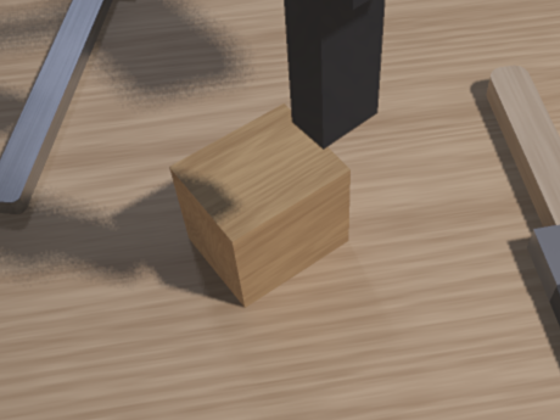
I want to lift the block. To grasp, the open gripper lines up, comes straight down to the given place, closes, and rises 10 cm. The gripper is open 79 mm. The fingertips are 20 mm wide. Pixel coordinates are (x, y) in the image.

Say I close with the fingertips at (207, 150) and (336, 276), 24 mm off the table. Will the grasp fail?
No
